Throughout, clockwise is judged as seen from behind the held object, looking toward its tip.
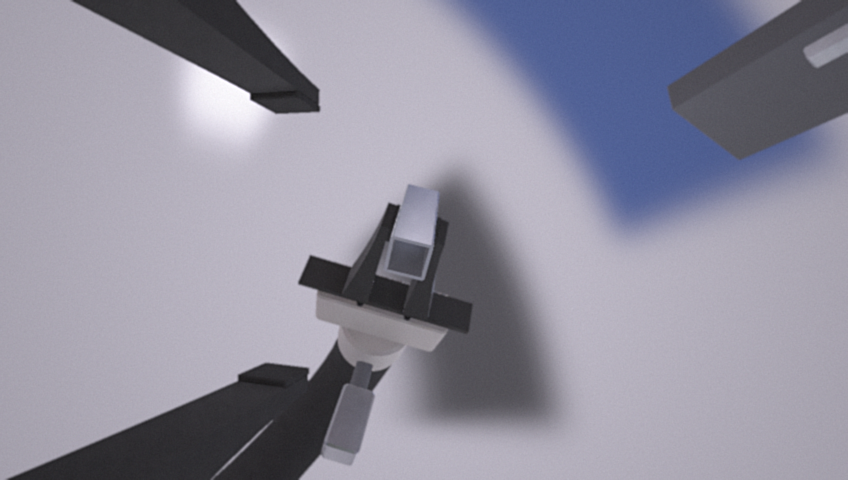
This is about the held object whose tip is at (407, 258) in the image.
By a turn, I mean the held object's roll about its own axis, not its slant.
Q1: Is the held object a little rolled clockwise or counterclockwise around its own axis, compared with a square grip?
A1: Clockwise
